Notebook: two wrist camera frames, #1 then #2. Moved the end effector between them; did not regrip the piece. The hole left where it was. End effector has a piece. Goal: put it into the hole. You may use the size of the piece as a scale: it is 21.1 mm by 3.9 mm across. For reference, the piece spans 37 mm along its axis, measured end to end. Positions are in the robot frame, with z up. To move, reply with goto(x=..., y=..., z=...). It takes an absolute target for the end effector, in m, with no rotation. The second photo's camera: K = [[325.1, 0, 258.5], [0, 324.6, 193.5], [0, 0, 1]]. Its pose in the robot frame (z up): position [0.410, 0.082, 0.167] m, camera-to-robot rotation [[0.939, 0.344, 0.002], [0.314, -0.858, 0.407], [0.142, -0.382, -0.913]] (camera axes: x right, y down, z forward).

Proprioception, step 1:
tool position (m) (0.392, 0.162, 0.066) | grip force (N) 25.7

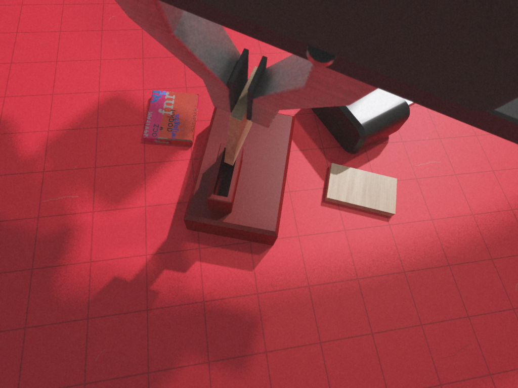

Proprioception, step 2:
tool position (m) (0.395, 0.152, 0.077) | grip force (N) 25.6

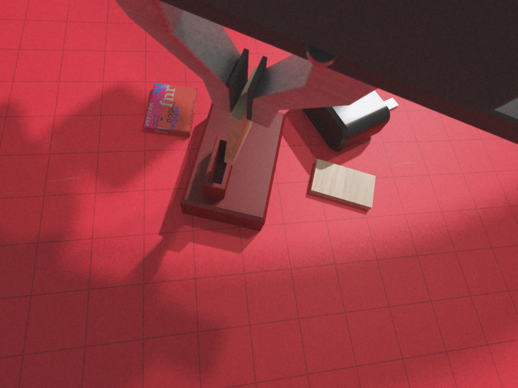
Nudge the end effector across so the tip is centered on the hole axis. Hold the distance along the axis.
goto(x=0.388, y=0.150, z=0.077)
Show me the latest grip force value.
25.6 N
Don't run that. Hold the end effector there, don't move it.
goto(x=0.395, y=0.152, z=0.077)
